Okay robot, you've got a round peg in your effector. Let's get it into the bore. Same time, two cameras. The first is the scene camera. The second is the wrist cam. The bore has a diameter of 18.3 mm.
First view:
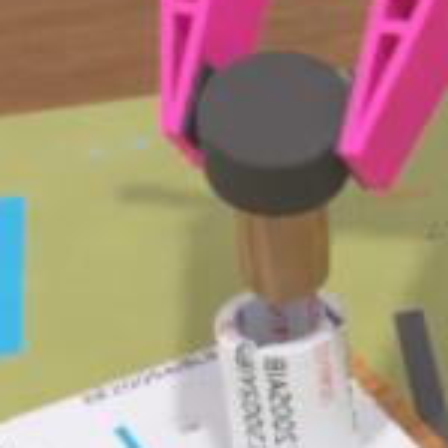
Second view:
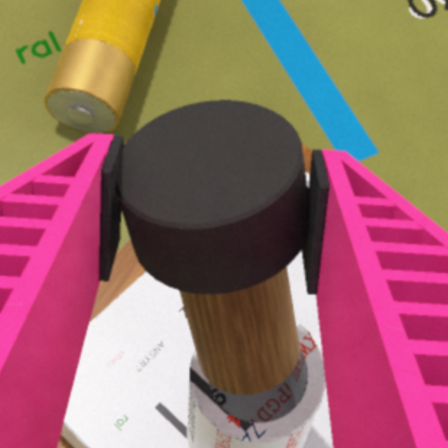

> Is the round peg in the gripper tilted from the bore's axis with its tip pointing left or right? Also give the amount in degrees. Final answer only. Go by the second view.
14° right
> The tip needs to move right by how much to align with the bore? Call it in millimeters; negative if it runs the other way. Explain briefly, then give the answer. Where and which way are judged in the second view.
Tip at [249, 352], bore at [258, 373]
Gap along the axis ≈ 11.7 mm
Pushed straight in, it lands at [244, 374]
Its miss has a component of 12.7 px left
Scale that way ≈ 5.5 px/mm
Offset = 12.7 / 5.5 = 2.3 mm
So: 2.3
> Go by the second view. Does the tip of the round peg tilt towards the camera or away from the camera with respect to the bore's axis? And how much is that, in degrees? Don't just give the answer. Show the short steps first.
Tip at [249, 352]
30 mm back along its center line: [222, 230]
If it were straight, that would be at [262, 279]
The difference has a component of 46.4 px away from the camera
At about 6.1 px/mm, that's 46.4 / 6.1 = 7.6 mm
Its rear end leans asin(7.6 / 30) = 15° that way, so its tip points towards the camera
So: 15° towards
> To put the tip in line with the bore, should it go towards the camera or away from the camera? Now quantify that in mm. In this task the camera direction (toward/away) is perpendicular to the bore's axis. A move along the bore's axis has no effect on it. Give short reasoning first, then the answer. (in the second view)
The second view: tip at [249, 352], bore at [258, 373]
The first view: tip at [284, 266], bore at [279, 317]
Let g be the gap along the axis, d the offset away from the second view's camera, and s the offset to the right in the second view
s ≈ -2.3 mm
In the second view it looks 3.1 mm out along the axis: 0.33 g + 0.94 d + 0.02 s = 3.1
In the first view it looks 9.4 mm out along the axis: 0.84 g - 0.43 d + 0.33 s = 9.4
Solving: g = 11.7 mm, d = -0.8 mm
So: 0.8 mm away
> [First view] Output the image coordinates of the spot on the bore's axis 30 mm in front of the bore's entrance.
[260, 181]
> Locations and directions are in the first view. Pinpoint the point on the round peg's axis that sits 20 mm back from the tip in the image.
[280, 198]
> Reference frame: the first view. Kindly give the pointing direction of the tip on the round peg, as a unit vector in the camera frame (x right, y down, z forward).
[0.02, 0.52, 0.85]
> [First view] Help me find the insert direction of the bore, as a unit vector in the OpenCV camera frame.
[0.10, 0.78, 0.61]
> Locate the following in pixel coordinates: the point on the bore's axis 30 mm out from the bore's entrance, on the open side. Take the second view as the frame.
[272, 309]
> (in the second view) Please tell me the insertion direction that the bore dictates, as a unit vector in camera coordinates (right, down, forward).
[-0.06, 0.50, 0.86]
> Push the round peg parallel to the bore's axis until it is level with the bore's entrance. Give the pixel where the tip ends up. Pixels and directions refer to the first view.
[291, 317]
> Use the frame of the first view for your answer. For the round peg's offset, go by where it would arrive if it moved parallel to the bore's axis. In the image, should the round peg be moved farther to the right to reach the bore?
No
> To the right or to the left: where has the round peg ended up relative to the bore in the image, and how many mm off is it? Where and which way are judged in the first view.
To the right, 2.3 mm
